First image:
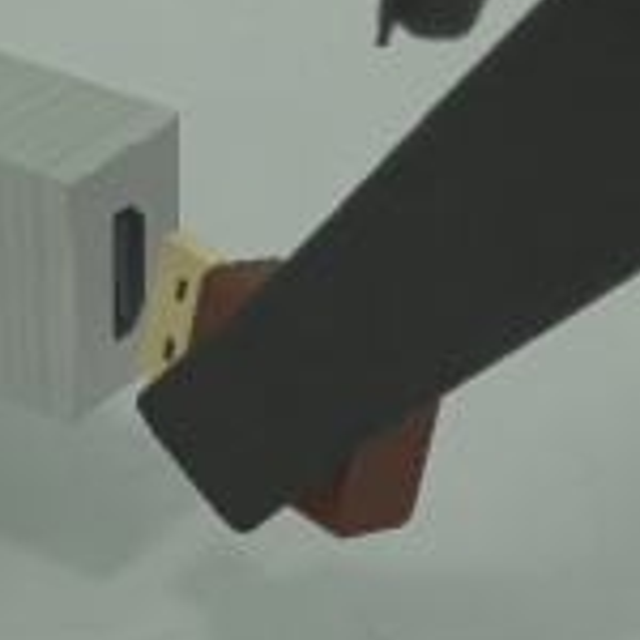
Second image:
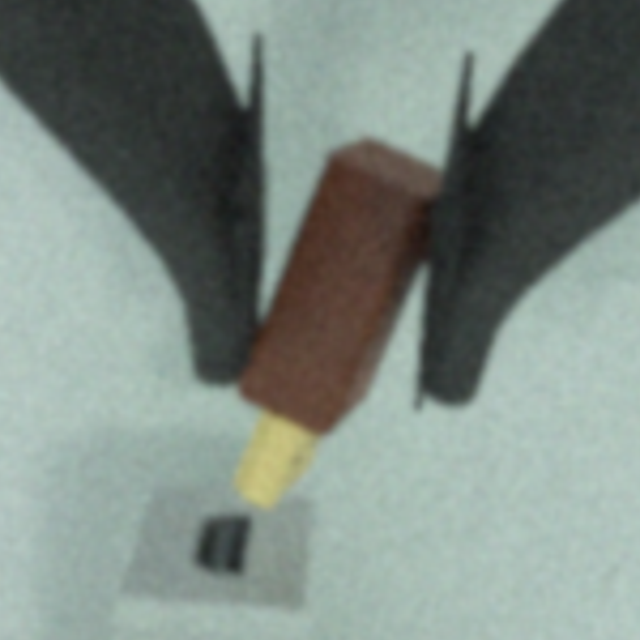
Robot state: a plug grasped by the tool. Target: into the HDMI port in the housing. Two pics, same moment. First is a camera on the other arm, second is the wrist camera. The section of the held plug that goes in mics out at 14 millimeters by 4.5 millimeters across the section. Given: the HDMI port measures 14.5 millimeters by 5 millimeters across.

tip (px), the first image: (166, 298)
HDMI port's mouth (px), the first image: (128, 270)
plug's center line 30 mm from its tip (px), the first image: (373, 440)
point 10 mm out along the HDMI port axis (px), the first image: (212, 302)
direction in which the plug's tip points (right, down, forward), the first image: [-0.59, -0.41, 0.70]
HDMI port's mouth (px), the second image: (222, 542)
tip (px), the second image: (268, 480)
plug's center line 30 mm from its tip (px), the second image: (386, 189)
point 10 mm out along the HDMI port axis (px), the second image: (228, 448)
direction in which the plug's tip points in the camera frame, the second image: [-0.36, 0.83, 0.41]
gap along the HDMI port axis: 0.008 m
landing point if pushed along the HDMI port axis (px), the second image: (263, 552)
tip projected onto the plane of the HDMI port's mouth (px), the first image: (102, 273)

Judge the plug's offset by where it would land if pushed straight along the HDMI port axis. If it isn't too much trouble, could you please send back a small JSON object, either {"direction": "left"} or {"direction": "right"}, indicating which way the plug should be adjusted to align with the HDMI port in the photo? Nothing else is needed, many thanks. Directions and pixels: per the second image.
{"direction": "left"}

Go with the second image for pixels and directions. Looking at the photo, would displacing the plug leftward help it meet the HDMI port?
Yes

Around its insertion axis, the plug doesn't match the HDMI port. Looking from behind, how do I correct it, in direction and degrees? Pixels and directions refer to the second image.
Counter-clockwise by 14°

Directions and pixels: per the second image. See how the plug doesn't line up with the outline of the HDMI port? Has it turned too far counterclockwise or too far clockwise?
clockwise

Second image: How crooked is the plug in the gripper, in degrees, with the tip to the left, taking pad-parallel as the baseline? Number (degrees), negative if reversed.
17

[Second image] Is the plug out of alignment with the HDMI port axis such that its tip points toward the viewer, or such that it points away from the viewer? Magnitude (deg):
away, 1 deg

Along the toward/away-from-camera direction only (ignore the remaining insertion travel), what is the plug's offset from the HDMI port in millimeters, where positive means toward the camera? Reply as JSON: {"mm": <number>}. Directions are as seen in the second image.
{"mm": 2}

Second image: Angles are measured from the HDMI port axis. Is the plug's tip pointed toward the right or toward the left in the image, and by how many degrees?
Toward the left, 17°

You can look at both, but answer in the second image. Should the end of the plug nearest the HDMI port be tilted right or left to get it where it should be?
right
